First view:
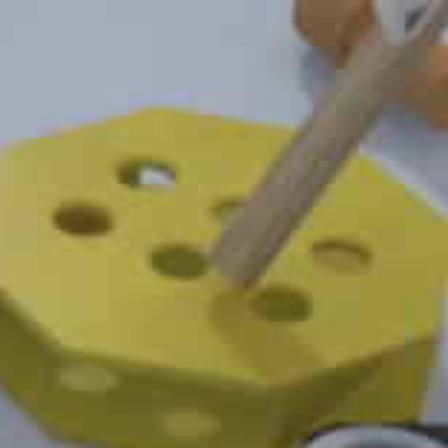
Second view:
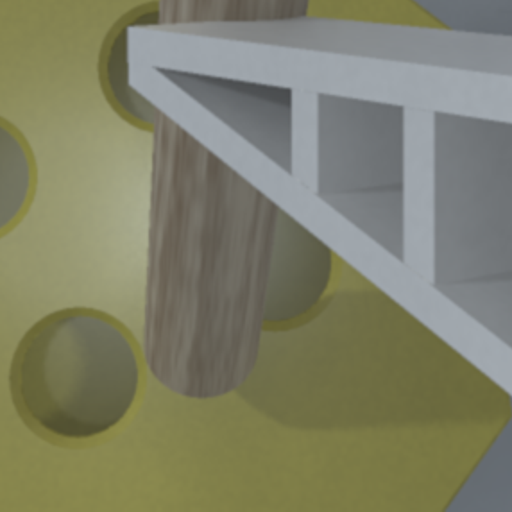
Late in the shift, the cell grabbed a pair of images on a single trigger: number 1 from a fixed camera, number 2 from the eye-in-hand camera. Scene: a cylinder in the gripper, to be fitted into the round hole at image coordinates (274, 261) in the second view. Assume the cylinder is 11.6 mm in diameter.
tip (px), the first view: (228, 271)
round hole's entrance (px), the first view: (280, 303)
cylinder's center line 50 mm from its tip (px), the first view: (382, 64)
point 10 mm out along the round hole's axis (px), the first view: (287, 260)
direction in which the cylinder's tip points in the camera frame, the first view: [-0.53, 0.74, 0.42]
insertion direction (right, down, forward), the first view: [-0.04, 0.76, 0.65]
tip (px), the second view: (201, 344)
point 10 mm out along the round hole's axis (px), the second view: (279, 264)
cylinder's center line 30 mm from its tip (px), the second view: (216, 183)
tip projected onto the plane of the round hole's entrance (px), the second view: (200, 341)
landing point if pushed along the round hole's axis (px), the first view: (225, 289)

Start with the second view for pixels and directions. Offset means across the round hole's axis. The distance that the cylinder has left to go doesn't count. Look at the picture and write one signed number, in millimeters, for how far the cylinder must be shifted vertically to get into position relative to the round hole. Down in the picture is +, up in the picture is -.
-8 mm

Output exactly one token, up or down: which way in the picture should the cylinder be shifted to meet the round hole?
up

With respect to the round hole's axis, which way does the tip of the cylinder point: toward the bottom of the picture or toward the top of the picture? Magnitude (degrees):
down, 31.5°

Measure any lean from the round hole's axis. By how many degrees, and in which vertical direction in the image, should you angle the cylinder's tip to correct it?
31.5° up

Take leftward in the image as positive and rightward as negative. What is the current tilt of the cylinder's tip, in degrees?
2.4°

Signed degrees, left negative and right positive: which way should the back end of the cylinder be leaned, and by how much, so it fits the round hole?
-2.4°

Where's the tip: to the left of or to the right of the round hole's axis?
left

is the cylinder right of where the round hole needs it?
no

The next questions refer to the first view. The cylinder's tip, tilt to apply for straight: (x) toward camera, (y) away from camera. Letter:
y

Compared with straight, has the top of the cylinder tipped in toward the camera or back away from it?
It has tipped 16.5 degrees back away from the camera.
